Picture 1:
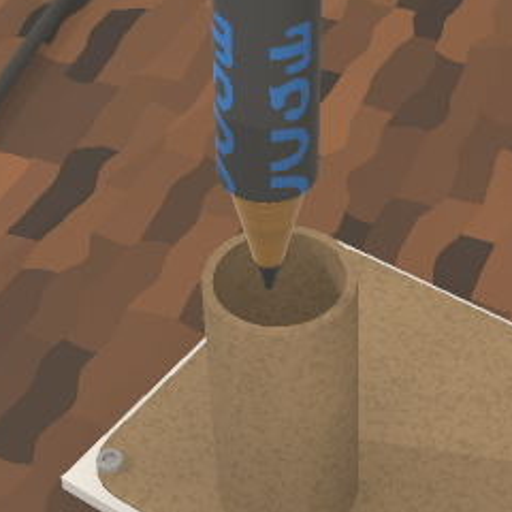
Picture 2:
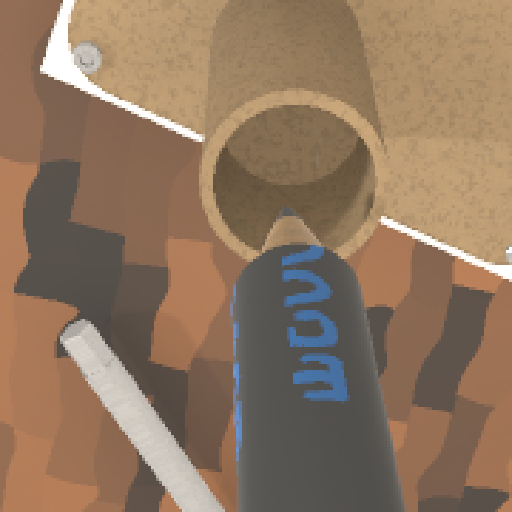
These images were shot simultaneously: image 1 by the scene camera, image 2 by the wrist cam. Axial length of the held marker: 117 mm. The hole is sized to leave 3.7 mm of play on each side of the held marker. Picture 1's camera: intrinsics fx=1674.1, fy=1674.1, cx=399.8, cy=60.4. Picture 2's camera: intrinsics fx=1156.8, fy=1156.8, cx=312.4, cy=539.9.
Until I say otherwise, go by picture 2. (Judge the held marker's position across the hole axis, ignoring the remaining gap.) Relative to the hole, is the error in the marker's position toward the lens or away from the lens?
Away from the lens

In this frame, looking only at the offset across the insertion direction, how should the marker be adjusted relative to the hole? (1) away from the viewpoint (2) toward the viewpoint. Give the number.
2

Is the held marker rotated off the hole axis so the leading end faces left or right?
Left

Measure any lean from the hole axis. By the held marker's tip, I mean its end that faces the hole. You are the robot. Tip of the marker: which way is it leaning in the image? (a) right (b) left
b

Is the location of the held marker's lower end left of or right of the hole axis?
Left

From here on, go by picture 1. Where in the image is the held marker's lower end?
[268, 285]

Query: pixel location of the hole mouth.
[279, 278]

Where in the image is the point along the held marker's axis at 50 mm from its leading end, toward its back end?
[267, 77]

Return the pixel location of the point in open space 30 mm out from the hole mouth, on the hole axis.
[274, 159]

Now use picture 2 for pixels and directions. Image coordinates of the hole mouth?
[295, 186]

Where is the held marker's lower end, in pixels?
[286, 211]

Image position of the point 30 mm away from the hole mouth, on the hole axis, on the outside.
[300, 278]

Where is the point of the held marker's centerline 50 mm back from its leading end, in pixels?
[306, 385]

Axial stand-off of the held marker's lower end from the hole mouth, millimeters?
1.4 mm

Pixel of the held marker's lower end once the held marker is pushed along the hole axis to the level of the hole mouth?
[286, 207]

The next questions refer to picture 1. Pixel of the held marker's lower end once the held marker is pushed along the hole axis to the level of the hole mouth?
[269, 290]

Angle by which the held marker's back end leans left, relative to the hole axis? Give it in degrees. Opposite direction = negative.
-2

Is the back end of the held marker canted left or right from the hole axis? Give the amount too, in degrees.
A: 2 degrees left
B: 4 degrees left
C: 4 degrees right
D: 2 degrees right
D

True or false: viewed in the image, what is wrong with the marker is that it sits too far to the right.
False

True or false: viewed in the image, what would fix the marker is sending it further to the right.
True
